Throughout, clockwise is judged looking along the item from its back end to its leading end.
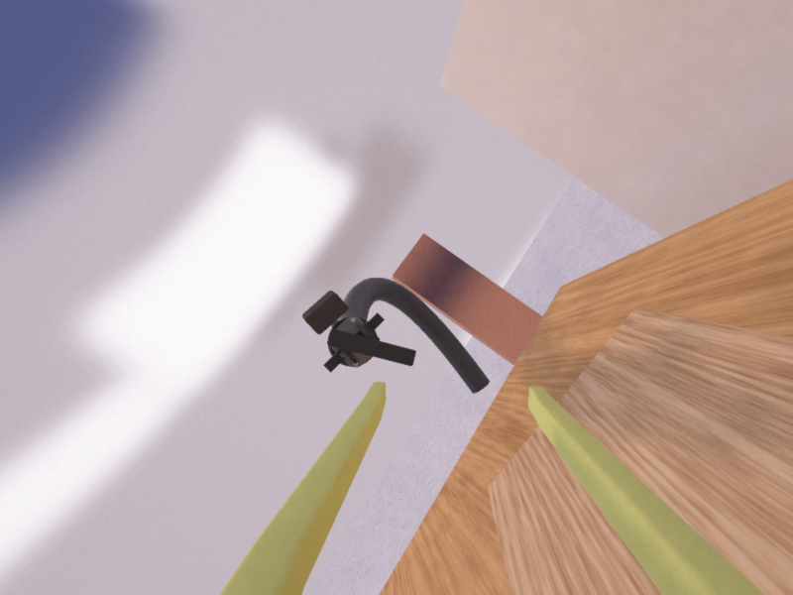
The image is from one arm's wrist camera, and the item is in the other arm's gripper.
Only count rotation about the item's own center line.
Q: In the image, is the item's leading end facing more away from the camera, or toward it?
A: Toward
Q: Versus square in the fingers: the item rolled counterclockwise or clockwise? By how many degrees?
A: Clockwise, 31°
